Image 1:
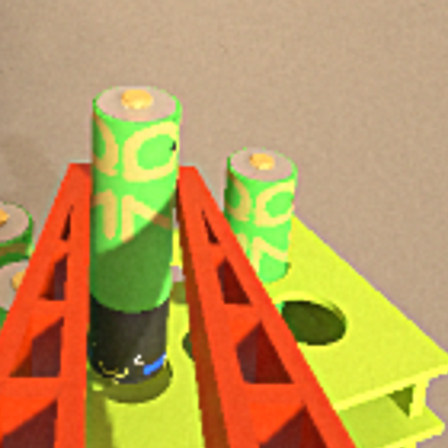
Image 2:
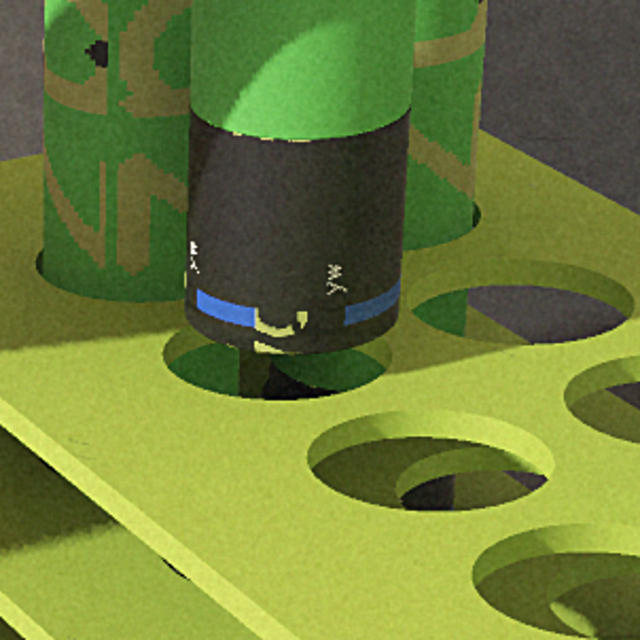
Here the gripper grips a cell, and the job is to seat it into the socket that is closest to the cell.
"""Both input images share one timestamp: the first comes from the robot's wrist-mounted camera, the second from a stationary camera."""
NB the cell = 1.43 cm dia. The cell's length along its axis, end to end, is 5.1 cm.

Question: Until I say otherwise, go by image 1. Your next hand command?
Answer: Shift the cell 1 mm right and 1 mm toward the camera. Then slide it straight in.
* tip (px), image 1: (126, 355)
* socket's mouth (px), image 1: (129, 370)
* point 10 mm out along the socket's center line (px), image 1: (131, 324)
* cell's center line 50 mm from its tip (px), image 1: (136, 102)
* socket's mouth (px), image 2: (276, 354)
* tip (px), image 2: (291, 316)
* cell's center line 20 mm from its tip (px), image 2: (302, 31)
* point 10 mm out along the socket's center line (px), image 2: (282, 215)
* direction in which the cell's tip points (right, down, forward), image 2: [0.06, 0.86, 0.51]
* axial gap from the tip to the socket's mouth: 2 mm
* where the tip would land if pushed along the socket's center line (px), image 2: (289, 350)
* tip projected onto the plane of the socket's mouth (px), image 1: (126, 366)

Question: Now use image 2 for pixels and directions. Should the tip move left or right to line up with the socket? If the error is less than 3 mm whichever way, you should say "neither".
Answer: neither

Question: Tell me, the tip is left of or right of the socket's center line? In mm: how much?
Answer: right, 1 mm

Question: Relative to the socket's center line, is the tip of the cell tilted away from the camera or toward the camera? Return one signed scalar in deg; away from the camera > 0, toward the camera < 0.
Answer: 0
